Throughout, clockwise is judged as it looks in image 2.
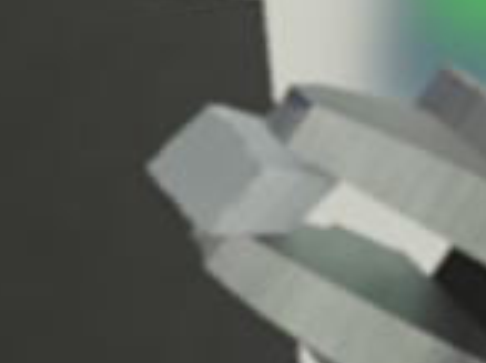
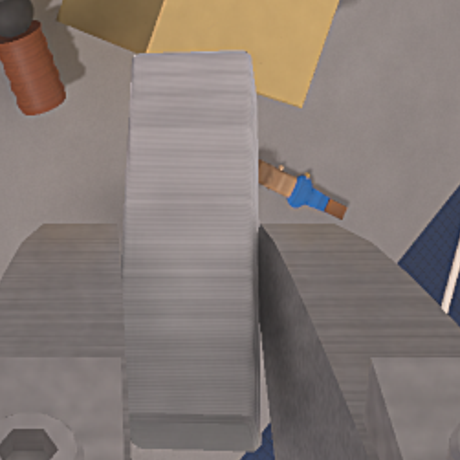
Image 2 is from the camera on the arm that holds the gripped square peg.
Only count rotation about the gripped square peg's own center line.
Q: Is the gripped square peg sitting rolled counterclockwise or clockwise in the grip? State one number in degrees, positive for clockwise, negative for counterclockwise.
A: -10

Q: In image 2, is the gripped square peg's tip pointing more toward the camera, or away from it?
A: Away
